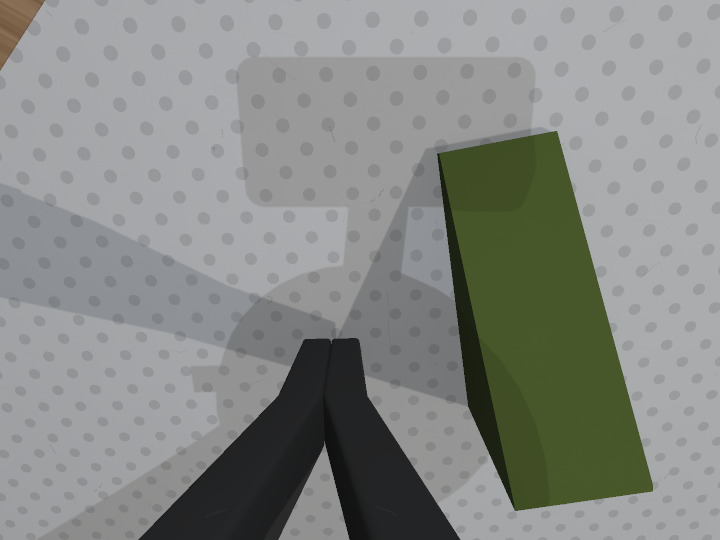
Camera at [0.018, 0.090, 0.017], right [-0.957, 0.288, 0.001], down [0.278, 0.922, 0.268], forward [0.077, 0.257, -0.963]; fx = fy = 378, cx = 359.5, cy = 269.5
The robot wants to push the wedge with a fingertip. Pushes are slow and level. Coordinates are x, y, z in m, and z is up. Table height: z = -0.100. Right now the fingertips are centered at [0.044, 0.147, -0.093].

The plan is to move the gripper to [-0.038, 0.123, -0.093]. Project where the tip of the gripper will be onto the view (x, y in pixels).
[576, 218]

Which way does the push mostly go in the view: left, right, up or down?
right

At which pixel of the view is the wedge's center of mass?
[527, 338]

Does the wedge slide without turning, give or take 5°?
No
